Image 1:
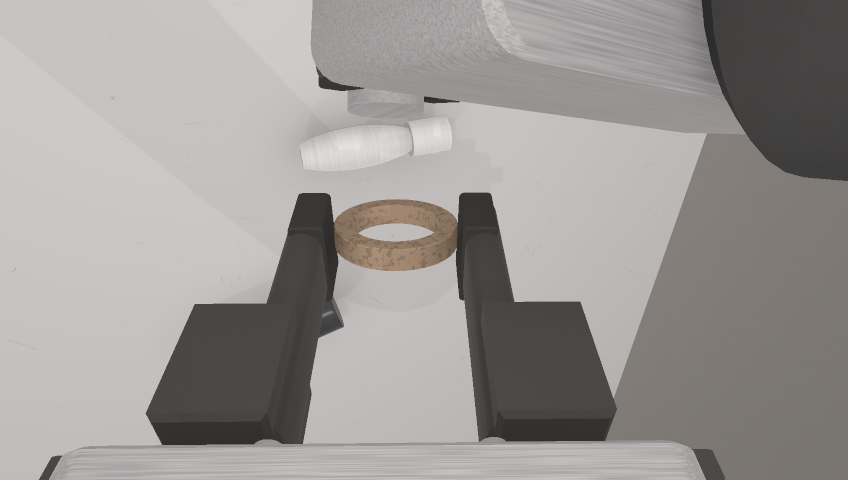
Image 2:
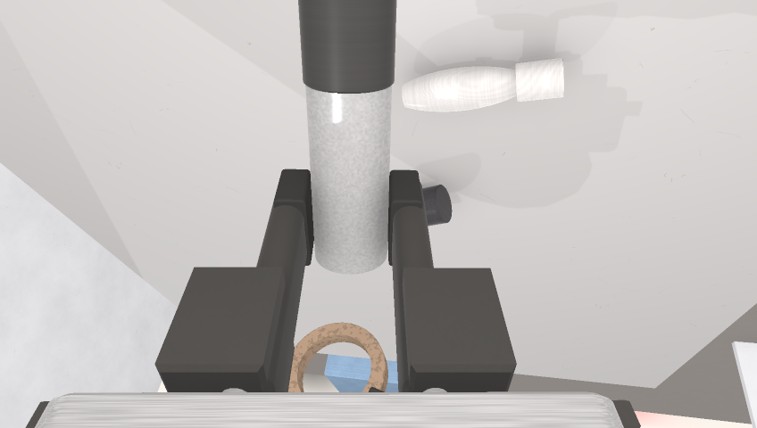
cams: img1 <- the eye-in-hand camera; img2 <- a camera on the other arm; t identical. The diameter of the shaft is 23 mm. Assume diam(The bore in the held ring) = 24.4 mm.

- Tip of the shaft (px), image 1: (385, 111)
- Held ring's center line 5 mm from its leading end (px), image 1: (396, 238)
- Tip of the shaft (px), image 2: (351, 253)

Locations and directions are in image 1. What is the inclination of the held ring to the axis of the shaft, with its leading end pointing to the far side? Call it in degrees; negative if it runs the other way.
-24

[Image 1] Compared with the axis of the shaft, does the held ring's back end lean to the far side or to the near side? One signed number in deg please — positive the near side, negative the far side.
-24
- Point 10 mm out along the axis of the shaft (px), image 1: (385, 144)

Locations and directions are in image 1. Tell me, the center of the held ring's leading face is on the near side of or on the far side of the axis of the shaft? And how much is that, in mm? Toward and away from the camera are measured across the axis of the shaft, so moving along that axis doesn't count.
Near side, 17.8 mm

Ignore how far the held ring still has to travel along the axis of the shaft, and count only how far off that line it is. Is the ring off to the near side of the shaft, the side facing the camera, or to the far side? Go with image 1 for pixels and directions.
near
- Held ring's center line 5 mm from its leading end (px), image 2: (337, 375)
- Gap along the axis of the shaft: 33.5 mm
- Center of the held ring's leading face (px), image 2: (333, 369)
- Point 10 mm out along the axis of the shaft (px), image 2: (351, 278)
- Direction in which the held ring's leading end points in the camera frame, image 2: [-0.18, -0.63, -0.76]
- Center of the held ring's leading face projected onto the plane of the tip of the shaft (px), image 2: (330, 285)
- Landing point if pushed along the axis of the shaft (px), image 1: (396, 97)
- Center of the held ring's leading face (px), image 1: (396, 221)

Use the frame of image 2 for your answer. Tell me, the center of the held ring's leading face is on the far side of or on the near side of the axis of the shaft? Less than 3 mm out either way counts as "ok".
Near side

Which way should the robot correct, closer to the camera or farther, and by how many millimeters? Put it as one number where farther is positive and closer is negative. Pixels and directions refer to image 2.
+16.8 mm

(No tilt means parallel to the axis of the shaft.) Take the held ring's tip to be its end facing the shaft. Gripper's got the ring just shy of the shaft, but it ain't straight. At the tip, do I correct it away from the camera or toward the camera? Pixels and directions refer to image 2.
Away

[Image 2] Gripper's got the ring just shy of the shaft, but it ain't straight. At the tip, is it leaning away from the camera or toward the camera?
Toward
